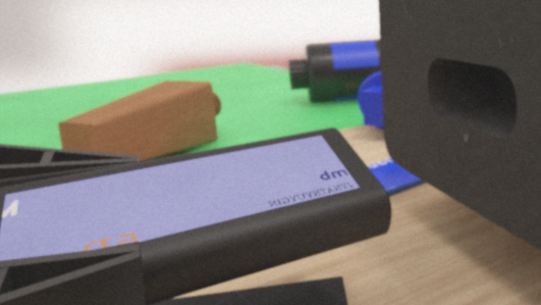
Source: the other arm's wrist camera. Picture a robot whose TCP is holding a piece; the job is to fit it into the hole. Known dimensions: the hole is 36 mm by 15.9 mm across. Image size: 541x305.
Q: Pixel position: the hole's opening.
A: (466, 94)

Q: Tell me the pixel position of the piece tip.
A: (357, 176)

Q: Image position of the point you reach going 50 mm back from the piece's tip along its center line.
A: (105, 235)

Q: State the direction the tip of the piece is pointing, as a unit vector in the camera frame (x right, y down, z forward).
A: [0.88, -0.13, 0.46]

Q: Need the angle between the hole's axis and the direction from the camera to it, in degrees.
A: 55 deg

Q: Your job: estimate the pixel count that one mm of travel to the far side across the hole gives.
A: 2.4

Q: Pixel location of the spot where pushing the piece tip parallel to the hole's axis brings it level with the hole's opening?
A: (467, 153)

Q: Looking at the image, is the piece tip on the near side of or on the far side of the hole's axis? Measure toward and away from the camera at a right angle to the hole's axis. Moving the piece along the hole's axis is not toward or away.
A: Far side

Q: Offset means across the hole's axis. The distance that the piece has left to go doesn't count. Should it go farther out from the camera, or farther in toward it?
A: Farther in toward the camera, 4.5 mm.

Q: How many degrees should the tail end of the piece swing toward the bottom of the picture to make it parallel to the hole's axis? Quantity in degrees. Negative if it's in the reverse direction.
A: -1

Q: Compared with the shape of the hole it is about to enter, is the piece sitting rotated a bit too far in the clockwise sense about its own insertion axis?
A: Yes

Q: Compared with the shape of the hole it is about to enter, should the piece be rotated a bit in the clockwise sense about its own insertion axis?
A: No

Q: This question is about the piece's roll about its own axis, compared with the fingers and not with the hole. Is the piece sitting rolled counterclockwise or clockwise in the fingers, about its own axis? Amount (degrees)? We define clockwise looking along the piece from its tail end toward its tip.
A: Clockwise, 13 deg

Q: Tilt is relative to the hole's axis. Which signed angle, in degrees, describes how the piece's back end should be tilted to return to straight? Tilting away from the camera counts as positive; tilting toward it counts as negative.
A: +2°

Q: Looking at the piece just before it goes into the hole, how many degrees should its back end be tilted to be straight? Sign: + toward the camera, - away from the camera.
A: -2°
